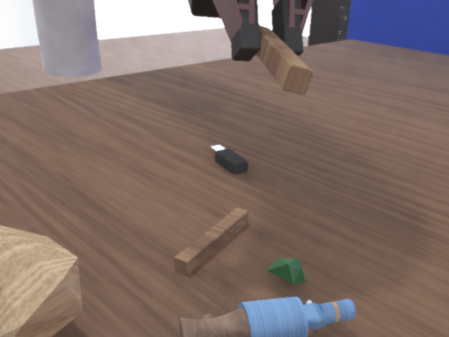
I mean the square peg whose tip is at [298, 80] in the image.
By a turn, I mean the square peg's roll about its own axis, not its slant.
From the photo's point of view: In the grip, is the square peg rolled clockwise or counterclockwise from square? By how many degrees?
Clockwise, 10°
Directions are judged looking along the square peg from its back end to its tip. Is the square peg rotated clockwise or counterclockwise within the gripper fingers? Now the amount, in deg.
Counterclockwise, 10°
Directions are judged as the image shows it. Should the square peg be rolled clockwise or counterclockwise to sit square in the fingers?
Counterclockwise
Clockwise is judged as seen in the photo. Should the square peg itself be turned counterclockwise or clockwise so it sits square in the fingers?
Counterclockwise
